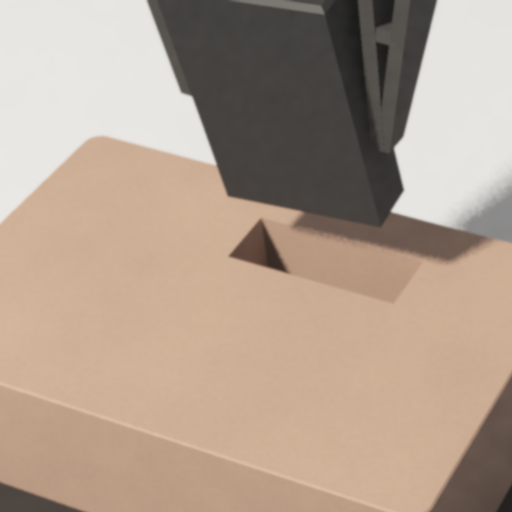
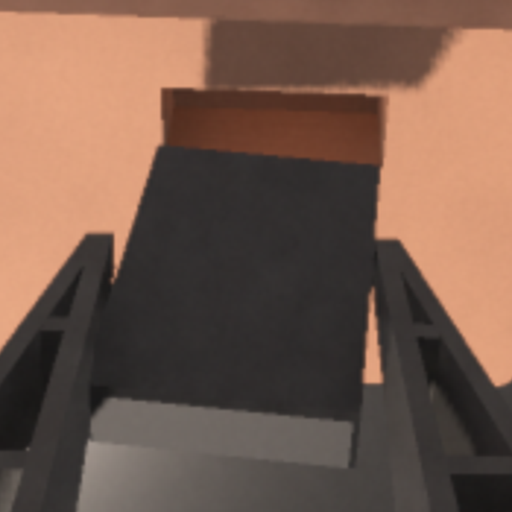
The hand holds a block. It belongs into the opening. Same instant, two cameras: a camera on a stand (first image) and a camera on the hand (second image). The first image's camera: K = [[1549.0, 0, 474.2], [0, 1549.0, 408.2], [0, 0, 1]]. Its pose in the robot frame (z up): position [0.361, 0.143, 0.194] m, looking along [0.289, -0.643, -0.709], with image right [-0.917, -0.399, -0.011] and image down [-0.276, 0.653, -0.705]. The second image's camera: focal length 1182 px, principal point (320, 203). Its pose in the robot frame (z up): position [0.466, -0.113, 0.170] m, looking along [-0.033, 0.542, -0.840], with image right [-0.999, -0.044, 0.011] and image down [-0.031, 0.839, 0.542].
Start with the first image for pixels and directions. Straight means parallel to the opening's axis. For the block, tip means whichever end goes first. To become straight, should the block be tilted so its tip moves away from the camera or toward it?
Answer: It should be tilted so its tip moves toward the camera.

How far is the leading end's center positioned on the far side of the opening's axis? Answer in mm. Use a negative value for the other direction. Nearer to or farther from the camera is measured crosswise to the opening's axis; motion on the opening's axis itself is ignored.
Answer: 0.1

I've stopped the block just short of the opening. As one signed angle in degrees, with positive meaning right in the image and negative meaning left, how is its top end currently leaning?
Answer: -8.3°

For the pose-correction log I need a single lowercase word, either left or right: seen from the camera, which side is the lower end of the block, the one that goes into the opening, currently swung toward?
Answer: right
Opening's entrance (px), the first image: (325, 259)
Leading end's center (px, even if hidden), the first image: (316, 197)
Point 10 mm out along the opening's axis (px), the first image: (320, 212)
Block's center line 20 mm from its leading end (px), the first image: (287, 100)
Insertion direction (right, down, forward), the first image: [0.01, 0.70, 0.71]
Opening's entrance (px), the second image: (274, 128)
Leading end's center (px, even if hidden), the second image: (269, 178)
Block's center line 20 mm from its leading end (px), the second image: (248, 284)
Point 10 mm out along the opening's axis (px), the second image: (272, 165)
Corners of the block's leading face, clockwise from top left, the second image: (165, 146), (374, 165), (370, 209), (167, 190)
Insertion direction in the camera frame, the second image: [-0.01, -0.54, 0.84]
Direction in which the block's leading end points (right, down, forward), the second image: [0.09, -0.64, 0.76]
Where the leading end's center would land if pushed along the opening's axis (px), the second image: (271, 129)
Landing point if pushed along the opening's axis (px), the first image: (322, 259)

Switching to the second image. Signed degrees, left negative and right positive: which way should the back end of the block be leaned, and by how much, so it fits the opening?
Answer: +5.2°
